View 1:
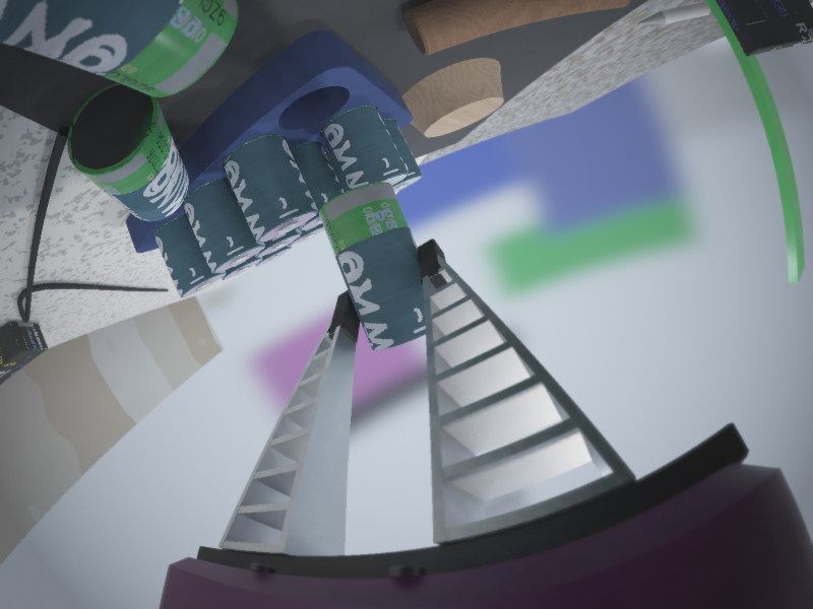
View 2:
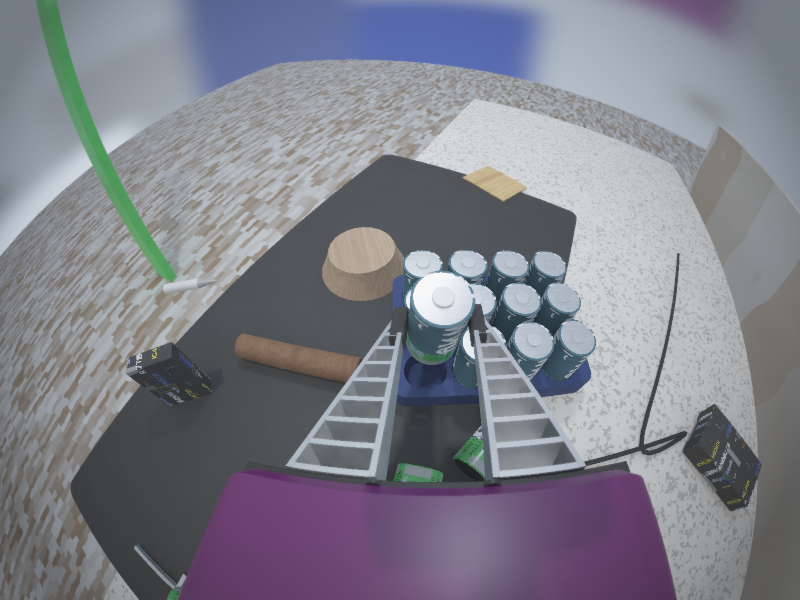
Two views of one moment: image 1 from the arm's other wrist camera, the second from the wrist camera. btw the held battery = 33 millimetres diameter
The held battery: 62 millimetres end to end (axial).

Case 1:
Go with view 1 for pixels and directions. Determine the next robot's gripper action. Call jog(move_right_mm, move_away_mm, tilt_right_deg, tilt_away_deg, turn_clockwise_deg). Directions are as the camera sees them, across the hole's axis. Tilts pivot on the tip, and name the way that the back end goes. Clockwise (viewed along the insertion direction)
jog(1.1, 0.1, 4, 8, 0)
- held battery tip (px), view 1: [355, 199]
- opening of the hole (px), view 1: [314, 109]
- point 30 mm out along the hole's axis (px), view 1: [341, 165]
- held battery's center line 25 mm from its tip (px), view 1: [376, 253]
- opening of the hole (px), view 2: [425, 370]
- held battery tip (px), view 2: [431, 341]
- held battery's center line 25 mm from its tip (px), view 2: [435, 326]
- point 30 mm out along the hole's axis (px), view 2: [428, 352]
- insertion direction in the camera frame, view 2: [0.02, 0.64, 0.77]
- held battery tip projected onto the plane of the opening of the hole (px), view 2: [426, 371]
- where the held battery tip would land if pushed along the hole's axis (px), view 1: [312, 110]
